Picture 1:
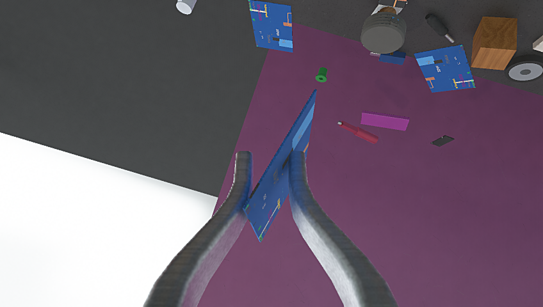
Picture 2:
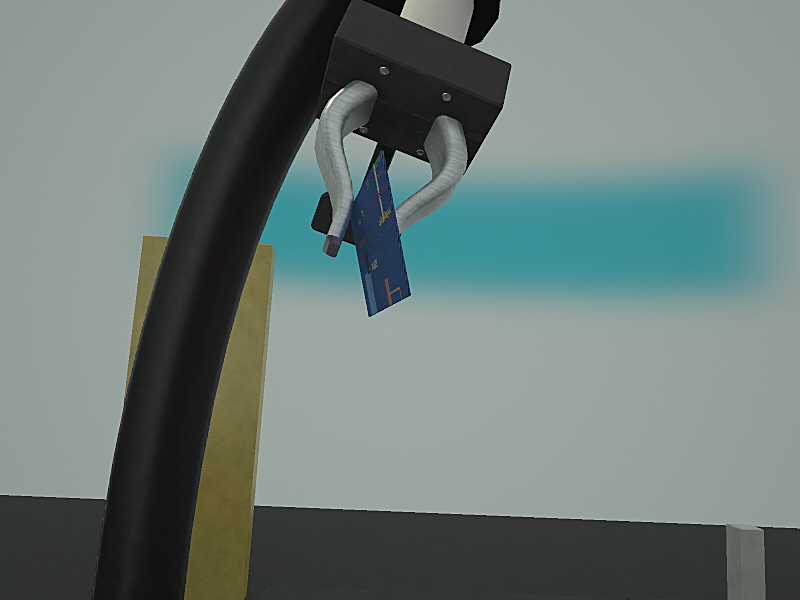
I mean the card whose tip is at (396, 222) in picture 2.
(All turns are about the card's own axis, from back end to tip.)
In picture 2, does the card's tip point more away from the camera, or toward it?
Toward

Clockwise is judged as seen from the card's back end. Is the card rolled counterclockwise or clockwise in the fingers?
Clockwise

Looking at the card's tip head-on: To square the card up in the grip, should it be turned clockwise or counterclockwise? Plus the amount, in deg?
Clockwise, 30°

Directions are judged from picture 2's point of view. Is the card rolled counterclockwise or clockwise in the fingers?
Counterclockwise

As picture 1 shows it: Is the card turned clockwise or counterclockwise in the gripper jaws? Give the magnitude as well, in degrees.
Clockwise, 30°
